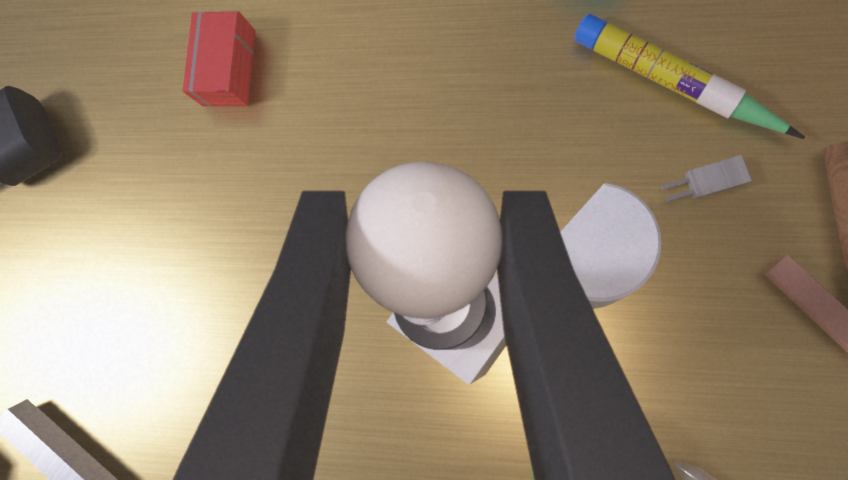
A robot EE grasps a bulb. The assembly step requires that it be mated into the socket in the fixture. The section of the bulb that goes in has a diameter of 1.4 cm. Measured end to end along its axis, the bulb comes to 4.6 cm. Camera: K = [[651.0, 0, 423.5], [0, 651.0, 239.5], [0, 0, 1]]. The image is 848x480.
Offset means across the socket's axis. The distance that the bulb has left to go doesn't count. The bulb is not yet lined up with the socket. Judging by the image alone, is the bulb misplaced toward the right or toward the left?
Toward the left
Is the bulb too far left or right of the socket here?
left
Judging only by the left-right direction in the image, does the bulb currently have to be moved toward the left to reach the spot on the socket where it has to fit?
No
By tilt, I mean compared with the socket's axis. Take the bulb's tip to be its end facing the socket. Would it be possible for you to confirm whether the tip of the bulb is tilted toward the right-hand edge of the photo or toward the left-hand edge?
It is tilted toward the left-hand edge.
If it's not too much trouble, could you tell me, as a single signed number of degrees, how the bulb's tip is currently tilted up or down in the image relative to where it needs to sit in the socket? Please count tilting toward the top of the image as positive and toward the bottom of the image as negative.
-16°
